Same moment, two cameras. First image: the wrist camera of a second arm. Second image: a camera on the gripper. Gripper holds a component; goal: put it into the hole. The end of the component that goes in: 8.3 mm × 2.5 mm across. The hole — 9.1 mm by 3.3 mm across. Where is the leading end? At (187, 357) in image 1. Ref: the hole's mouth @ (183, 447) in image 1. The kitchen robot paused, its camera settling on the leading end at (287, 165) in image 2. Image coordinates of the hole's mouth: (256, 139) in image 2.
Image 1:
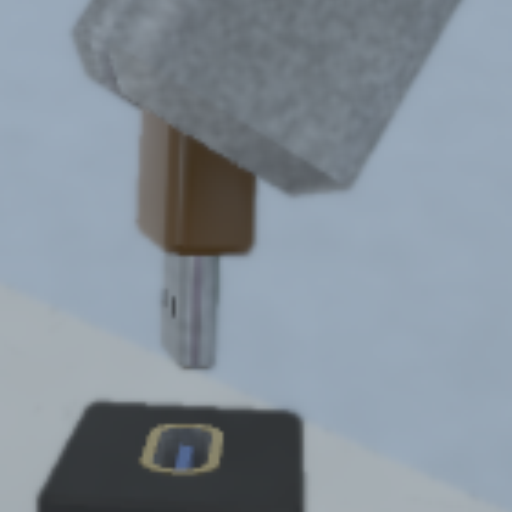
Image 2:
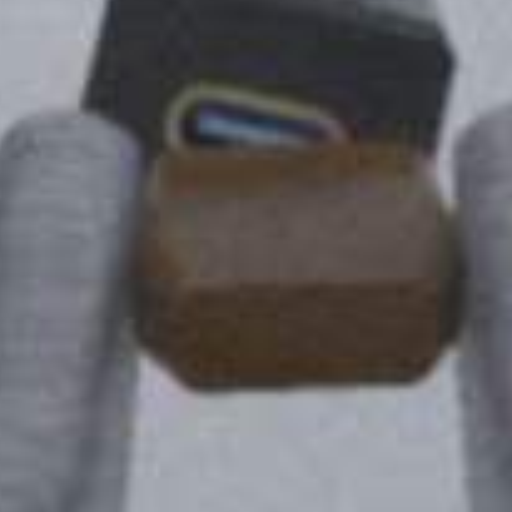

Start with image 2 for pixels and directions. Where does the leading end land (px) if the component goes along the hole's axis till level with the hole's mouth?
(288, 144)

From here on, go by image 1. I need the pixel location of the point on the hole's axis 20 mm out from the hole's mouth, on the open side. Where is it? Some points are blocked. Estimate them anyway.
(196, 115)

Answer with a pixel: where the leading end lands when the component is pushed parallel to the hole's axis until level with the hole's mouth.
(183, 439)

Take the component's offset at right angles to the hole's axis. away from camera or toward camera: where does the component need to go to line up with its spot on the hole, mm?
toward camera, 1.8 mm

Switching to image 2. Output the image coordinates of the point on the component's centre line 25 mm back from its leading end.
(303, 314)

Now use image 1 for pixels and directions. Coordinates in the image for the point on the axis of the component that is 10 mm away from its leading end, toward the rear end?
(193, 193)

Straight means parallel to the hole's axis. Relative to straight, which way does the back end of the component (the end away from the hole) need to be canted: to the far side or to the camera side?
Camera side

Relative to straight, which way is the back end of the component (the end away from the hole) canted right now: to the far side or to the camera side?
Far side

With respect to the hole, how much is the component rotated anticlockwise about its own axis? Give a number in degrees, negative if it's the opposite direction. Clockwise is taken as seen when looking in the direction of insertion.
+14

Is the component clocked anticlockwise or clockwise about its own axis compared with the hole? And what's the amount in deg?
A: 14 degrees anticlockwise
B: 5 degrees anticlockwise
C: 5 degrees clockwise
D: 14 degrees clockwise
A

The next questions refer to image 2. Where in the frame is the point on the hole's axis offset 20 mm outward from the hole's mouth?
(245, 236)

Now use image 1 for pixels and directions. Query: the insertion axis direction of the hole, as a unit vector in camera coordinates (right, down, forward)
[-0.04, 1.00, -0.03]

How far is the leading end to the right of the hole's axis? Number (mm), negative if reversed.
0.0

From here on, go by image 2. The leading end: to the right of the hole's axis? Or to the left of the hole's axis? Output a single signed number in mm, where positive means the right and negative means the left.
+1.8
